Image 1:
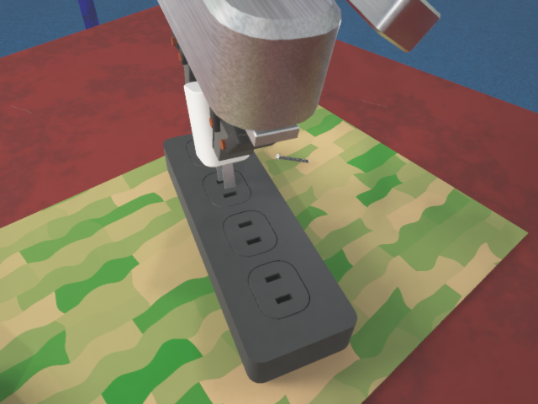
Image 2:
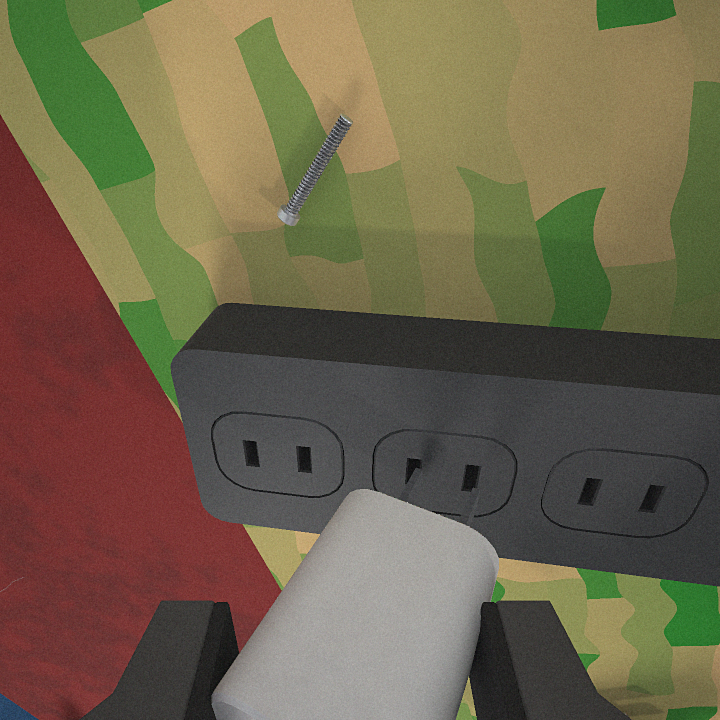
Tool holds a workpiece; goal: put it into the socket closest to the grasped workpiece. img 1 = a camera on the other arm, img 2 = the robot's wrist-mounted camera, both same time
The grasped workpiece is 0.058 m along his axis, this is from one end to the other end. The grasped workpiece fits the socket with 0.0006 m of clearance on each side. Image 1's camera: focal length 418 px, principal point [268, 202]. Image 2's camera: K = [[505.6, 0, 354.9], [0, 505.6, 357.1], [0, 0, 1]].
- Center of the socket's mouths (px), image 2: [442, 475]

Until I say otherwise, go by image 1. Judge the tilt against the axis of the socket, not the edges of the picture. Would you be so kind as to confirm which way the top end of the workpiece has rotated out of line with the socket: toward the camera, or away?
Away

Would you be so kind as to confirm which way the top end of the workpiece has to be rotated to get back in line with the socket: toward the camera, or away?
Toward
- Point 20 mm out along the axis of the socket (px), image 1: [225, 161]
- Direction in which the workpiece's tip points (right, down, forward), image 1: [0.09, 0.88, 0.47]
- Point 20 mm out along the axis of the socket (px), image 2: [441, 551]
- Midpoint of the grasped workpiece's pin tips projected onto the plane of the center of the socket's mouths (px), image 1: [227, 188]
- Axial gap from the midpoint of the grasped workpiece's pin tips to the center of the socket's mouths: 3.6 mm
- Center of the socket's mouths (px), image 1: [226, 187]
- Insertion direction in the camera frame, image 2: [0.15, -0.53, 0.83]
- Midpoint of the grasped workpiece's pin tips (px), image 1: [227, 184]
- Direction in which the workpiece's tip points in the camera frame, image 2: [0.45, -0.48, 0.75]

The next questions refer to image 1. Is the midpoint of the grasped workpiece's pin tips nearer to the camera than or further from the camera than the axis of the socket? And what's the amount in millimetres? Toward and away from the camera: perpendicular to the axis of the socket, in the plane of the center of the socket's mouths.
Nearer, 0.9 mm

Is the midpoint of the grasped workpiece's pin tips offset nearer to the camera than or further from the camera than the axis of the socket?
Nearer
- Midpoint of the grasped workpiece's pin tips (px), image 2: [446, 487]
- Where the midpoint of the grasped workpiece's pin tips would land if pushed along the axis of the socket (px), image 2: [446, 475]
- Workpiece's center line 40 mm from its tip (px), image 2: [365, 658]

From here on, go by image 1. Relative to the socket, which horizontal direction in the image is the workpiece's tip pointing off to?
Right

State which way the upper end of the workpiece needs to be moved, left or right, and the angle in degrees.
Right, 5 degrees

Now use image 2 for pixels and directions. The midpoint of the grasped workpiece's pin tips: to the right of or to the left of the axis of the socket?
Right

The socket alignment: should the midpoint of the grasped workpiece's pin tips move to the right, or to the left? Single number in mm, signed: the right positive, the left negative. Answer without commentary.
-0.9
